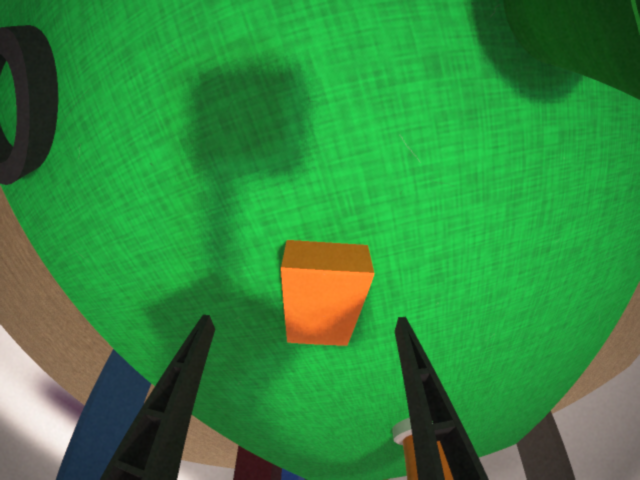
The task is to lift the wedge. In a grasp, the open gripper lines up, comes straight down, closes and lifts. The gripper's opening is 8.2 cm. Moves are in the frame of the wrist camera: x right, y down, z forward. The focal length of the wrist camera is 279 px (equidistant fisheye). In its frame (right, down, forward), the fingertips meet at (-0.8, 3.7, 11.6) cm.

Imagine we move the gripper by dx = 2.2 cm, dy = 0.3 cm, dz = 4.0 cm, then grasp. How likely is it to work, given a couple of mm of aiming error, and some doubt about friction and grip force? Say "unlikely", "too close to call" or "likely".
too close to call

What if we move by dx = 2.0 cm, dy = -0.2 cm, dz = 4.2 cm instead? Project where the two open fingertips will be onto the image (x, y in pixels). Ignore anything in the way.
(271, 300) and (410, 298)

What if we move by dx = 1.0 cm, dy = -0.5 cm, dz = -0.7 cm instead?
(226, 317) and (423, 316)

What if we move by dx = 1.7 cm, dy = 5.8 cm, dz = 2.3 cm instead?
(264, 405) and (406, 402)

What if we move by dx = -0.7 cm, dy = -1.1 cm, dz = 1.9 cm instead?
(211, 291) and (373, 293)

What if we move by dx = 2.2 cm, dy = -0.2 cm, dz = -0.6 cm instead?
(256, 325) and (447, 320)
